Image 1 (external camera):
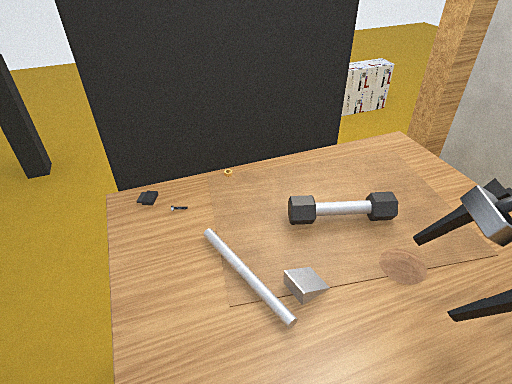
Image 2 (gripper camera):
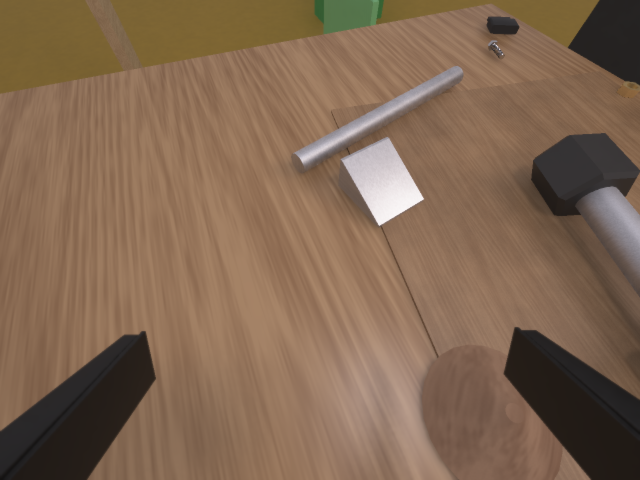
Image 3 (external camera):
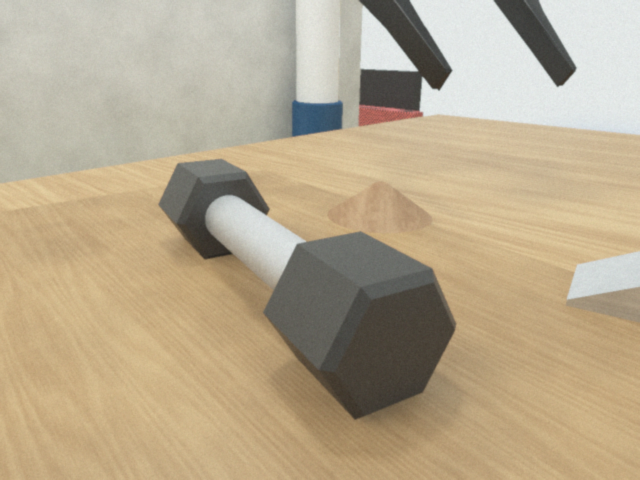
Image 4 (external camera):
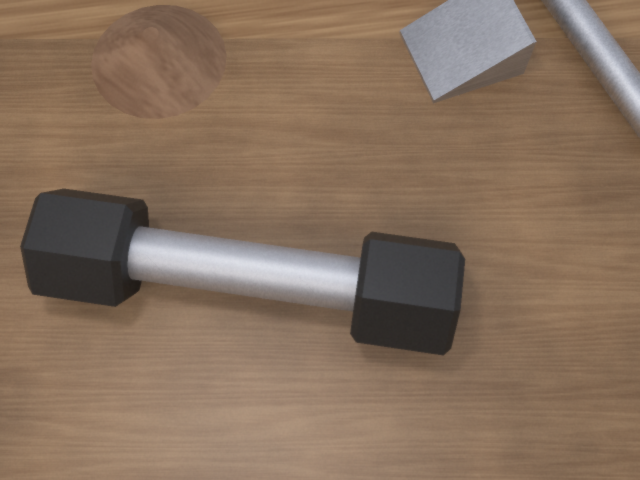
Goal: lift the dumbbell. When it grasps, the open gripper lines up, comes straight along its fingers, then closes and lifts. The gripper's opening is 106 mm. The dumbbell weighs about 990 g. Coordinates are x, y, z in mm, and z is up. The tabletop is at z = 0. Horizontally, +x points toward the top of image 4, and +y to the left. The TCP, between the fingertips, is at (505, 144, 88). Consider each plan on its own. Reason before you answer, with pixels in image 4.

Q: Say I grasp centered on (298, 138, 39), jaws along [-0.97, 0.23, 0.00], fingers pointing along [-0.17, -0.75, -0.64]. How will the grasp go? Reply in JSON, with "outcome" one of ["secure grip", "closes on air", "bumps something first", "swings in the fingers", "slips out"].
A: Open fingertips: (179, 373) and (247, 146)
Their height above the table: 39 mm
Way in: clear.
The fingers overlap it by 3 mm from their tips.
They meet a corner or a slope.
That's too steep for friction to hold.
Answer: {"outcome": "slips out"}

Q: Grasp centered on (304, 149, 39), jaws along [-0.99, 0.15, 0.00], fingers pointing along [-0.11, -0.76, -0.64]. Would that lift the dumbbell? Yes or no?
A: Open fingertips: (163, 360) and (214, 133)
Their height above the table: 39 mm
Way in: clear.
The fingers overlap it by 2 mm from their tips.
They meet a corner or a slope.
That's too steep for friction to hold.
Answer: No

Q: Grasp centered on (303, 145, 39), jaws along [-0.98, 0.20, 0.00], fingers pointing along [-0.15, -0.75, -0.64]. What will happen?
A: Open fingertips: (165, 363) and (228, 137)
Their height above the table: 39 mm
Way in: clear.
The fingers overlap it by 2 mm from their tips.
They meet a corner or a slope.
That's too steep for friction to hold.
Answer: It slips out of the fingers as they lift.

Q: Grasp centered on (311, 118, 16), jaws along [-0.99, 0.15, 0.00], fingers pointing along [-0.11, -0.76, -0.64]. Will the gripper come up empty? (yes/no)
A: Open fingertips: (245, 357) and (285, 144)
Their height above the table: 16 mm
Way in: clear.
The fingers overlap it by 39 mm from their tips.
Width at the pads: 23 mm
Once gripped, the pads press on it head-on.
Weight: about 990 g
Center of mass: (245, 268)
The pads can hold that.
Answer: no
